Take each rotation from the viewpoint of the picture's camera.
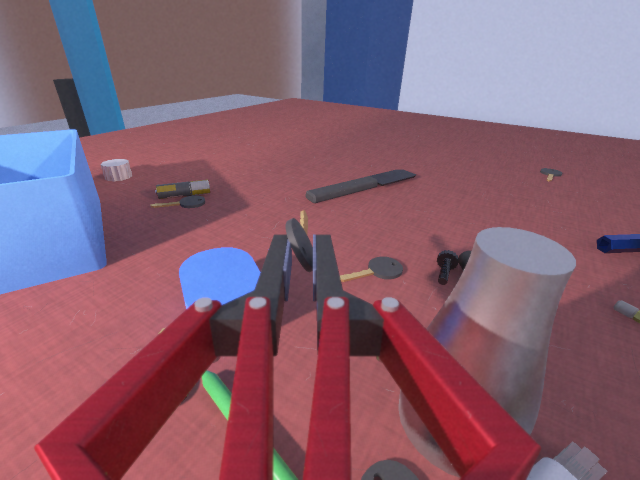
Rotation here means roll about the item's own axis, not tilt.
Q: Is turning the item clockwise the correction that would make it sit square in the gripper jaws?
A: Yes
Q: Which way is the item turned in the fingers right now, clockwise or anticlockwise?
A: Anticlockwise
